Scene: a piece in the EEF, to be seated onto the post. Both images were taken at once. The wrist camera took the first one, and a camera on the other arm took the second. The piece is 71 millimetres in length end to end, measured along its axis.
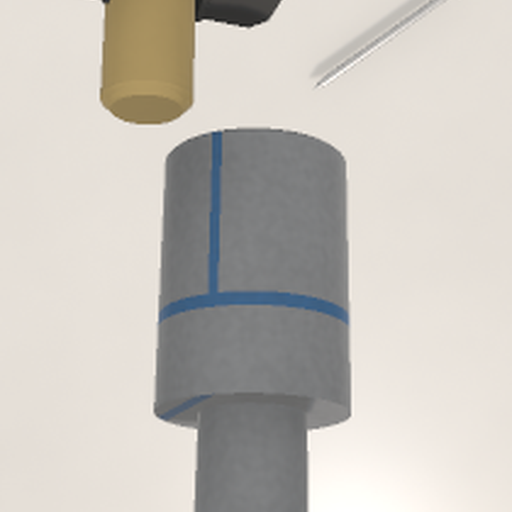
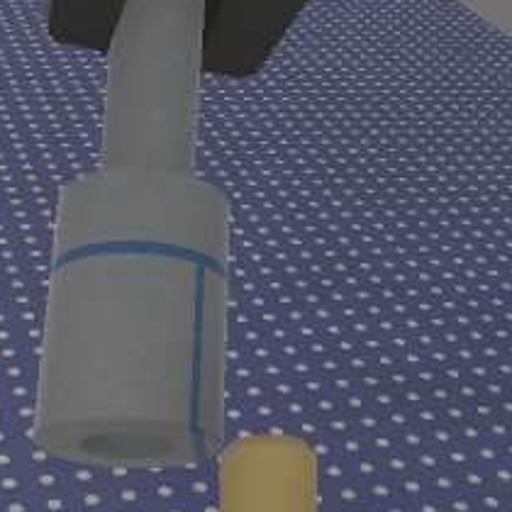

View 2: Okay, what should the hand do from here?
Move the piece 11 mm to the right and 5 mm nearer to the camera. Then slide it straight on.
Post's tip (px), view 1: (146,110)
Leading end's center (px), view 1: (255,162)
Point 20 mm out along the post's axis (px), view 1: (138,354)
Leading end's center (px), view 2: (127,446)
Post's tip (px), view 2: (268,443)
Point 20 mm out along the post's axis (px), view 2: (268,209)
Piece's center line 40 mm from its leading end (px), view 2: (156,34)
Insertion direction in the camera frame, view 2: [0.00, 0.84, -0.54]
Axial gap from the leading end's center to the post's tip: 1 mm
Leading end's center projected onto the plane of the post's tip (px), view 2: (127,458)
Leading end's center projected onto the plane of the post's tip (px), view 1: (255,152)
